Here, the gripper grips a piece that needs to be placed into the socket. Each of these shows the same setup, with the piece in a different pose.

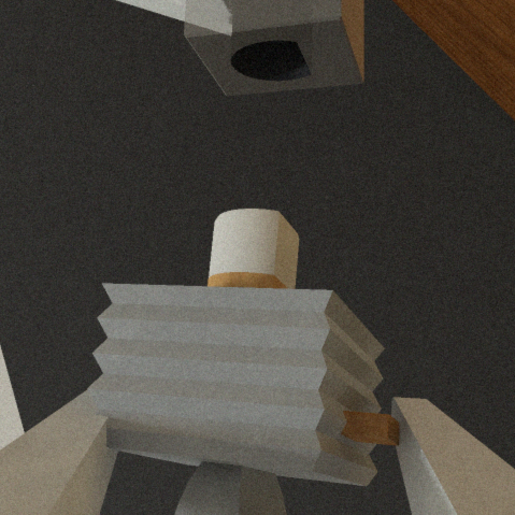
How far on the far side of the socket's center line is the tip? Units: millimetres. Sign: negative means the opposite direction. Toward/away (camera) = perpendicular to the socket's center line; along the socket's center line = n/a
-1.2
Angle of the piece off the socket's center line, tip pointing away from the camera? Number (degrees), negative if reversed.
+1
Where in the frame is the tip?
[263, 222]

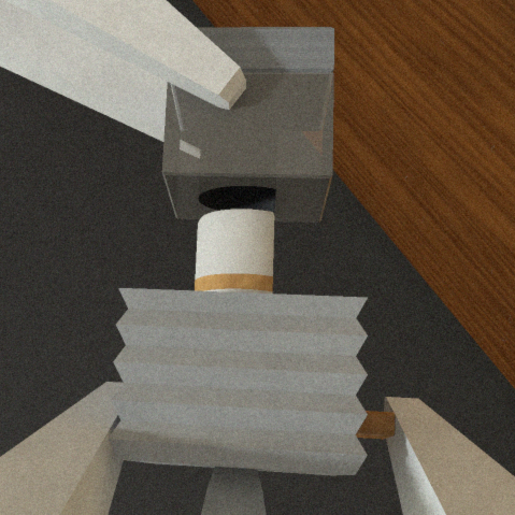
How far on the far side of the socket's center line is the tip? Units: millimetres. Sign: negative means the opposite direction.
0.0
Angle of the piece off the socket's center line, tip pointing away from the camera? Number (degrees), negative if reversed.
0
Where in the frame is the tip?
[246, 221]

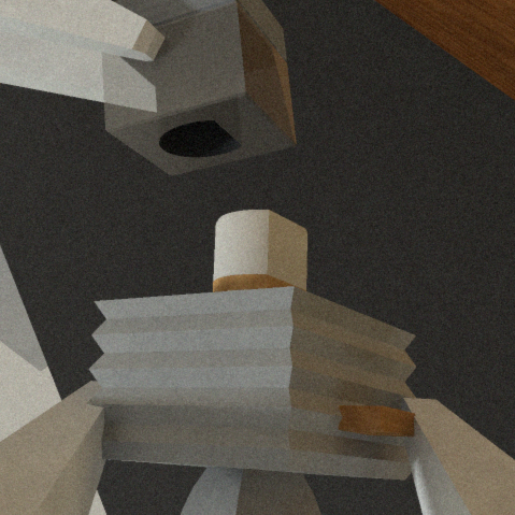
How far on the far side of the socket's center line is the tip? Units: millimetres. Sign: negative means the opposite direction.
-6.3
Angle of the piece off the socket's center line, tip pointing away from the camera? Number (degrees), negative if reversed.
-3
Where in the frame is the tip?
[264, 222]

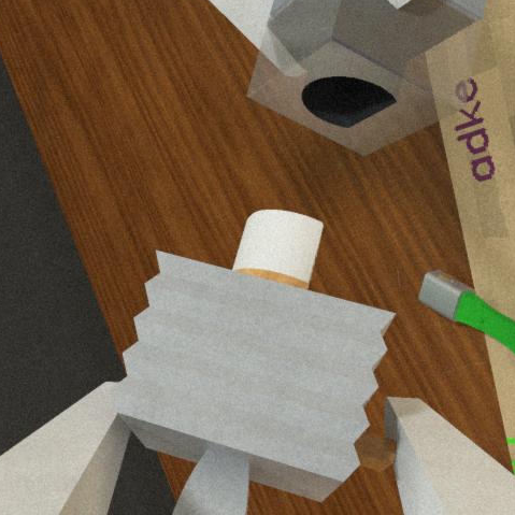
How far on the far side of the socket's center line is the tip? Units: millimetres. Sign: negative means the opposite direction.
+6.4
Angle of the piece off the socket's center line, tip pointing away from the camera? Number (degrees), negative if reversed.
-2
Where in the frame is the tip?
[294, 229]
